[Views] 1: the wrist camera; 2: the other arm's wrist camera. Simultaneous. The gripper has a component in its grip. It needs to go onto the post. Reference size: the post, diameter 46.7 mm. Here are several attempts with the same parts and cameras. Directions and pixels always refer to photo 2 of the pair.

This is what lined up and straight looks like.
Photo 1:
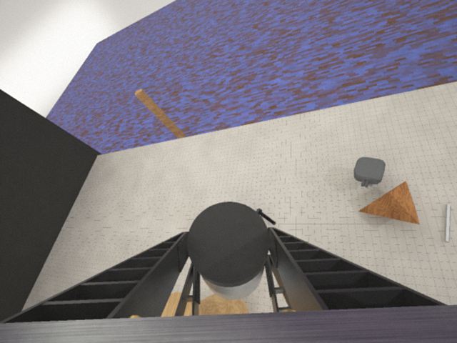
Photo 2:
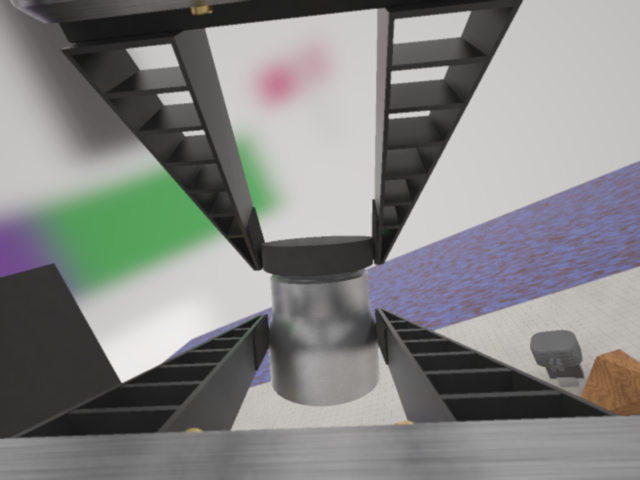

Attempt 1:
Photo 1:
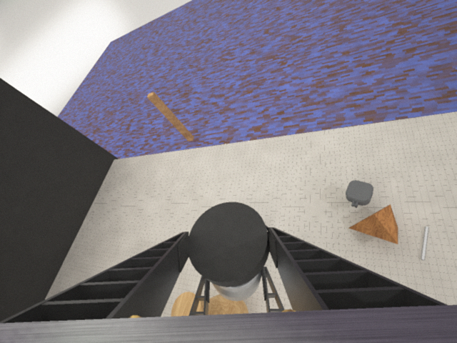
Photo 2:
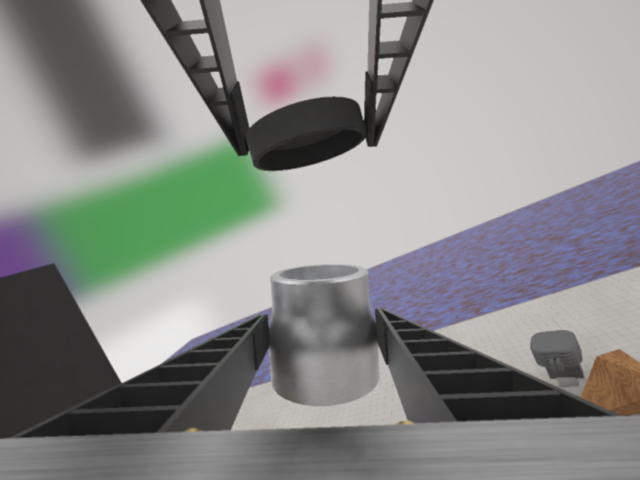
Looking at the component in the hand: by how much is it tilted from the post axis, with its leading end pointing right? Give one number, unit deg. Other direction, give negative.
11
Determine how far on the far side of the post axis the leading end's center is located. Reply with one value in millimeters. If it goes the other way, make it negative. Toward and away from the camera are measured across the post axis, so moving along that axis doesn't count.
-6
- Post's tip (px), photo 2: [318, 271]
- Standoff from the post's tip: 55 mm

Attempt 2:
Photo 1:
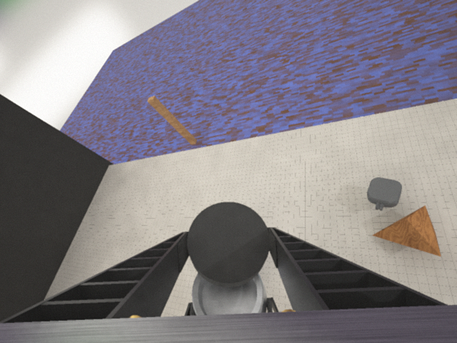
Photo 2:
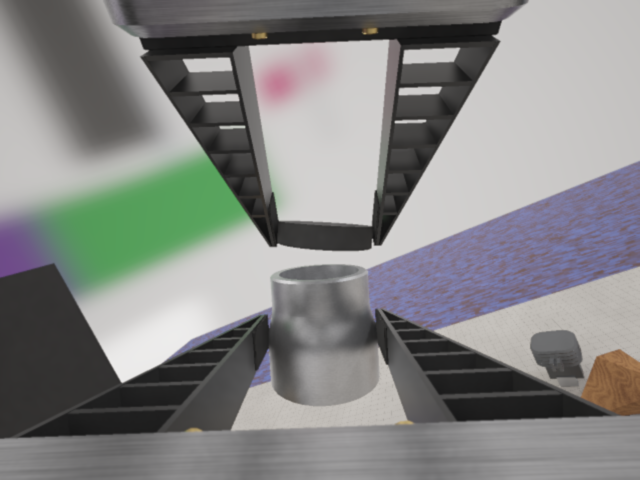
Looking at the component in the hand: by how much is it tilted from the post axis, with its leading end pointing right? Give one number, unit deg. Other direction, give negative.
-7
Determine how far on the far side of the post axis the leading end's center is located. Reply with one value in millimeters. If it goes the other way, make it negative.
26
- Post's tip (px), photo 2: [318, 271]
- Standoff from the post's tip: 10 mm

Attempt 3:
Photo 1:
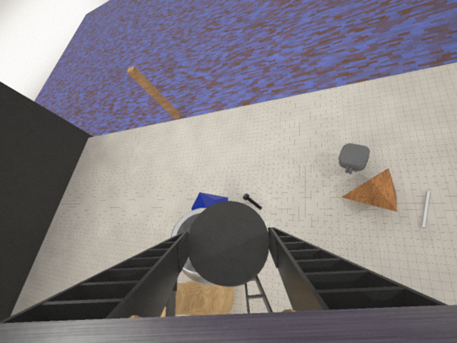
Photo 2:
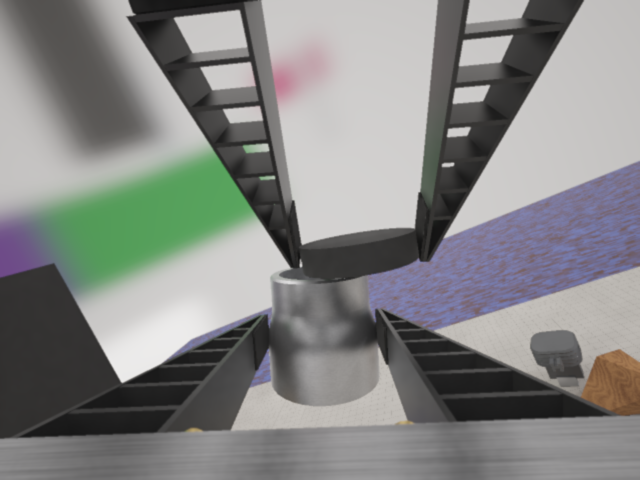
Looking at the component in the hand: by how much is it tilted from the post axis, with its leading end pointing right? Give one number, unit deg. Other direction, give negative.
6
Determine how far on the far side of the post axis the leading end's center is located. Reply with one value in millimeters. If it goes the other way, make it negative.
-6
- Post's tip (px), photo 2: [318, 271]
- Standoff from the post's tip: 4 mm

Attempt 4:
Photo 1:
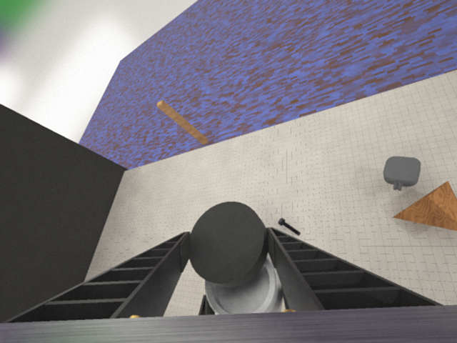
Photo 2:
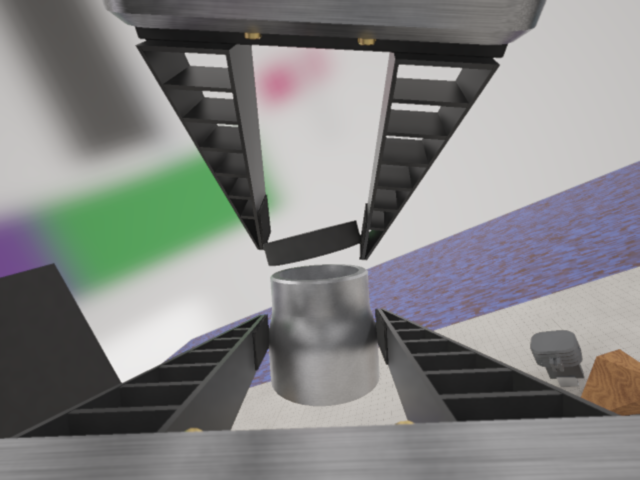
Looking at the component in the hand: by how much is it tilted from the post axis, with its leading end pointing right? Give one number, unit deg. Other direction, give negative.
11
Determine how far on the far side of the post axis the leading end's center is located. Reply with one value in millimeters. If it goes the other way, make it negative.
22
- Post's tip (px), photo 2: [318, 271]
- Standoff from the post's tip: 6 mm
